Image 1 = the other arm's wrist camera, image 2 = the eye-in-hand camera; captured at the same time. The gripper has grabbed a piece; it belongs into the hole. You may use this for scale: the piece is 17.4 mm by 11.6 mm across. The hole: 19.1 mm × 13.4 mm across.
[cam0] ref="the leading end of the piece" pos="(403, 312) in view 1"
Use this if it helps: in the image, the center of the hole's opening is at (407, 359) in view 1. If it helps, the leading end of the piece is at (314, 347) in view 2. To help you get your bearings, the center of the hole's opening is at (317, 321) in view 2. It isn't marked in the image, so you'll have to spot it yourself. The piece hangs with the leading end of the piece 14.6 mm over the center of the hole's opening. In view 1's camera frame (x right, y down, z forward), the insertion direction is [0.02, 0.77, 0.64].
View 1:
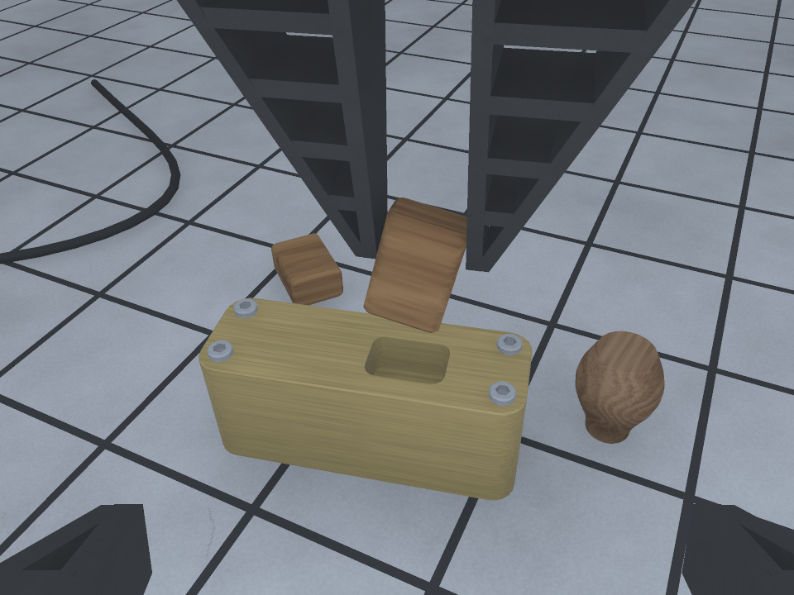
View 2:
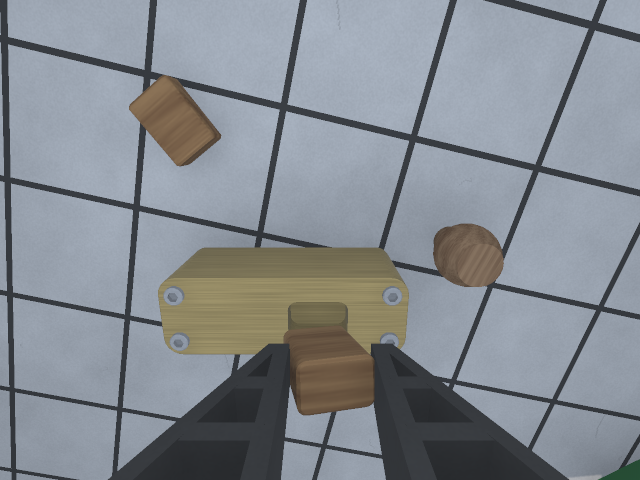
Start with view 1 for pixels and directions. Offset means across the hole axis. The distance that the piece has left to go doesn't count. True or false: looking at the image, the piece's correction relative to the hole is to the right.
True
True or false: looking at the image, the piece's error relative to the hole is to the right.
False
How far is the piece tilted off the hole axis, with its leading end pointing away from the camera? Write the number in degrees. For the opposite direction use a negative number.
-11
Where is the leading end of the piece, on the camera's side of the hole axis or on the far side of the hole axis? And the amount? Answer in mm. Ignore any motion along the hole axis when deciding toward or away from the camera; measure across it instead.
far side, 0.2 mm
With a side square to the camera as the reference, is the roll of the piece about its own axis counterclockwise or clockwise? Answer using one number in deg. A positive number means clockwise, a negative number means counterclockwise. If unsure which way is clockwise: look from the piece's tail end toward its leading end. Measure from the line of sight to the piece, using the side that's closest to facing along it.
3
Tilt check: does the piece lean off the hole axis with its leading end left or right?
left
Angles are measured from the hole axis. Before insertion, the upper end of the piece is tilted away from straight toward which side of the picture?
Right
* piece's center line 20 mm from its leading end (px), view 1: (426, 233)
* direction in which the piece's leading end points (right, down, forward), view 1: [-0.24, 0.85, 0.47]
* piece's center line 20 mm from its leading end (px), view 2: (332, 377)
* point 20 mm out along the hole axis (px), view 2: (317, 359)
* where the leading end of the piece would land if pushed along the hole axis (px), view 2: (315, 321)
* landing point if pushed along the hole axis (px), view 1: (404, 358)
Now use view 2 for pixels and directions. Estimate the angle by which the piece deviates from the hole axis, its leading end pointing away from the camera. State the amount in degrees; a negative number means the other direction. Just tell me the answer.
14
